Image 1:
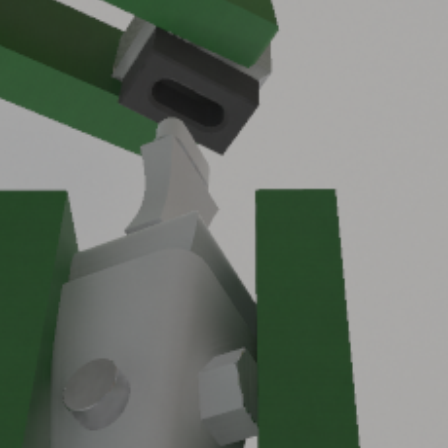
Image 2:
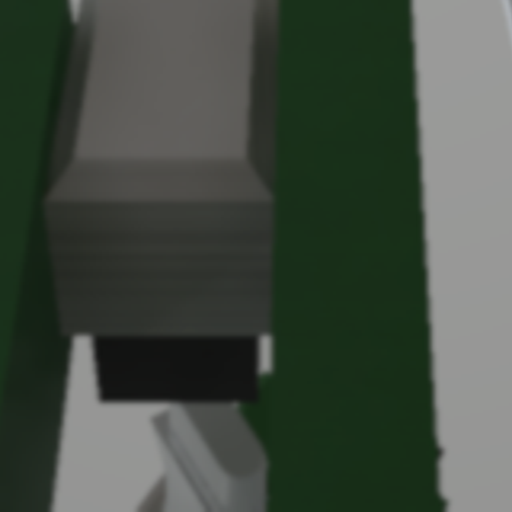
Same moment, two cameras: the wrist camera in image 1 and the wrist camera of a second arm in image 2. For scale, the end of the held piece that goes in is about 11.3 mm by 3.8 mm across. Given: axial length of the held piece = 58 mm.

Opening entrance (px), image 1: (188, 105)
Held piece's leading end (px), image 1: (184, 147)
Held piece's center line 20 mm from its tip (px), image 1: (171, 247)
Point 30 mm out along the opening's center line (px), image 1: (176, 232)
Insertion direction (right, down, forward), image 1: [0.01, -0.48, 0.88]
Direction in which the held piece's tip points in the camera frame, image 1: [0.04, -0.52, 0.85]
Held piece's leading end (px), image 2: (216, 419)
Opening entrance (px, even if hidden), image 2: (188, 293)
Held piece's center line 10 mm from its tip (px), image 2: (214, 494)
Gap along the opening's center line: 14.0 mm
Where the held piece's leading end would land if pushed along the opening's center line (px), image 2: (210, 302)
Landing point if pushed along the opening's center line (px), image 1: (189, 95)
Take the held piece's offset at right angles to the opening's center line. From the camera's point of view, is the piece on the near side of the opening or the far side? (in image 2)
The near side.
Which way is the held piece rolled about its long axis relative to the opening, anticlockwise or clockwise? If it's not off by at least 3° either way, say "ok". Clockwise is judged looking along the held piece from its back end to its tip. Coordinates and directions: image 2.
Clockwise
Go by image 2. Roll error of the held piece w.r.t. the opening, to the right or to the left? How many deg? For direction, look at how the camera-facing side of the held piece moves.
33° right
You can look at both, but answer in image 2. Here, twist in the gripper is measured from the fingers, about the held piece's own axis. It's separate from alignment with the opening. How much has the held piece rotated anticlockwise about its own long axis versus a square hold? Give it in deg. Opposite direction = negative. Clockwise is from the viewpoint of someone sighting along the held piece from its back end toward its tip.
25
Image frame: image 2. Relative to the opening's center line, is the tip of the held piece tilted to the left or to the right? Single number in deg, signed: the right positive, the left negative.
3
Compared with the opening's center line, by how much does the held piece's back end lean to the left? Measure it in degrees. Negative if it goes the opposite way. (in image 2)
3
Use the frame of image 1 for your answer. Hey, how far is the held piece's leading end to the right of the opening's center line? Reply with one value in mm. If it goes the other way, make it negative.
0.0
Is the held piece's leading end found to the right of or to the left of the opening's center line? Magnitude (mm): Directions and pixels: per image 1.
0.0 mm
